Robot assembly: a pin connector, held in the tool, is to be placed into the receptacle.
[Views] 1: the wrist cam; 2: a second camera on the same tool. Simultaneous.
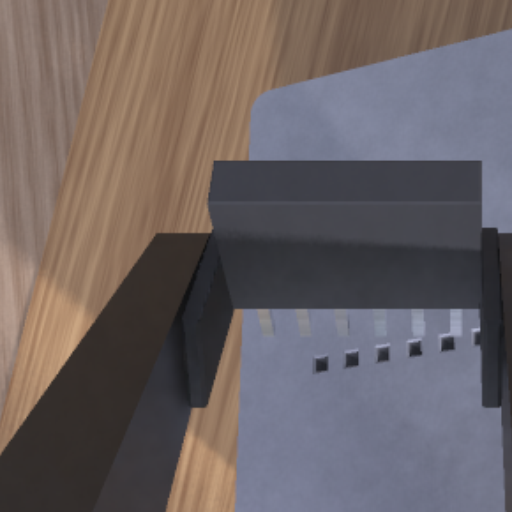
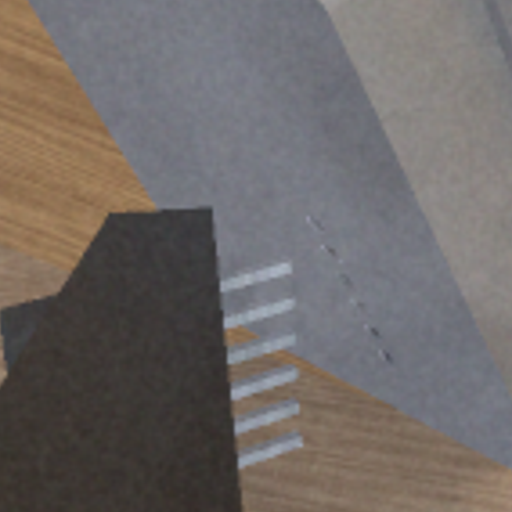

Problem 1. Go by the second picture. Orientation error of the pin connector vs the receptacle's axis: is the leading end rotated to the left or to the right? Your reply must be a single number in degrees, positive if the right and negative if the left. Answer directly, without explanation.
26

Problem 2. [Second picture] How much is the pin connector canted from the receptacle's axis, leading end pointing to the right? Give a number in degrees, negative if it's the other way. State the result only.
26

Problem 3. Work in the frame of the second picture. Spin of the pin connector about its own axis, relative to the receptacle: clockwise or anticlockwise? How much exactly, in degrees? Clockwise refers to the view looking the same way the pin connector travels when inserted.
0 deg

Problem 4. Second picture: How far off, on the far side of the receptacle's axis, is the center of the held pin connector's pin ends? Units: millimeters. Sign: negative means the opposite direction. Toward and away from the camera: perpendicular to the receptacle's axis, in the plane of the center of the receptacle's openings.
-0.1

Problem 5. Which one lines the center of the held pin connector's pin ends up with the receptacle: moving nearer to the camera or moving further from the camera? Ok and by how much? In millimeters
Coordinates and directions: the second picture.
further, 0.1 mm

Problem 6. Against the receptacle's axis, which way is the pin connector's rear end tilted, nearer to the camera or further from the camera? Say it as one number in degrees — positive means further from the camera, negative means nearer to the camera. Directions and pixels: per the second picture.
-8

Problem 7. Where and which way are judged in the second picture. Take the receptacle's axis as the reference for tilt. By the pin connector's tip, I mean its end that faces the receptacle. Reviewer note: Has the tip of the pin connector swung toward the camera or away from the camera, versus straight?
The tip has swung 8° away from the camera.

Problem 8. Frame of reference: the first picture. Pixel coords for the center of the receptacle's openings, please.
(398, 350)

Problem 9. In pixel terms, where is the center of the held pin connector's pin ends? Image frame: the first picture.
(362, 331)

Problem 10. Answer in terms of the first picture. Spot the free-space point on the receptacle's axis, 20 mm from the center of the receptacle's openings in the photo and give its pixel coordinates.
(330, 316)

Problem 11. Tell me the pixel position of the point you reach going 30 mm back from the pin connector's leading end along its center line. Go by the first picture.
(349, 208)

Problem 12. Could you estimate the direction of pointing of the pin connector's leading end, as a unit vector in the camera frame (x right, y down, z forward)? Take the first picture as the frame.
[0.00, 0.68, 0.73]

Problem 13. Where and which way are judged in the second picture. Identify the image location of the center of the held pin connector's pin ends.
(293, 353)

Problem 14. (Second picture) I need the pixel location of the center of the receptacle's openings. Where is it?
(352, 294)

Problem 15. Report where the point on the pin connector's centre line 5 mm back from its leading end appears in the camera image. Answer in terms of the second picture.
(258, 364)

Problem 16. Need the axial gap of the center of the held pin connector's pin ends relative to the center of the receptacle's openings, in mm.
11.4 mm

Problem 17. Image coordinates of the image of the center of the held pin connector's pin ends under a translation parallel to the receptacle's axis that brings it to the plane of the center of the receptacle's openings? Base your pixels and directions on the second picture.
(351, 293)

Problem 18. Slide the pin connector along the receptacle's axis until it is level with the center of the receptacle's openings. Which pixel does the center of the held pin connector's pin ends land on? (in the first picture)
(399, 350)

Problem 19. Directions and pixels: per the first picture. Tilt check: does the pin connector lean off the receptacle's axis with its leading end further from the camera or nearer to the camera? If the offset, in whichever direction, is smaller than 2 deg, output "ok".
further
